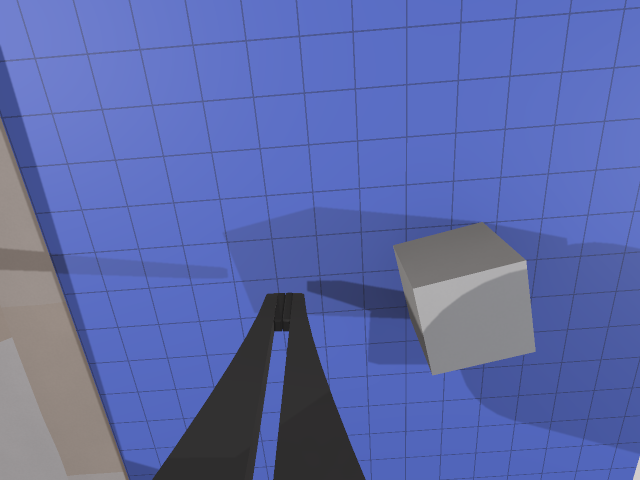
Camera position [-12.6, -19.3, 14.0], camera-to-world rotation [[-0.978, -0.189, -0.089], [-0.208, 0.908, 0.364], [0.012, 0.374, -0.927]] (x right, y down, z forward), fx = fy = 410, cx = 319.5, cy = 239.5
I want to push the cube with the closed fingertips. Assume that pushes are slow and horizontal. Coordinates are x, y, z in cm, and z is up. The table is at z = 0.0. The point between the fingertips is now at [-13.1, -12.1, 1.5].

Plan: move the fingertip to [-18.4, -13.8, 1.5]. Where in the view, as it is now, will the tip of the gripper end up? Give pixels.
[446, 281]

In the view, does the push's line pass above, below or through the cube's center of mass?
Above it

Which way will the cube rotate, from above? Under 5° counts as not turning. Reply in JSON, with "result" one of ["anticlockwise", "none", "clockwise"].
{"result": "clockwise"}

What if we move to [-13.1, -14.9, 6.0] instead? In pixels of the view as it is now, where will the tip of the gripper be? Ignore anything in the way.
[295, 290]

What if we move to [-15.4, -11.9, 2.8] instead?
[350, 334]

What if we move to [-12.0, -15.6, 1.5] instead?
[271, 195]

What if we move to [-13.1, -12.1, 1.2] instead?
[286, 292]

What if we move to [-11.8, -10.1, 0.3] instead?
[245, 318]
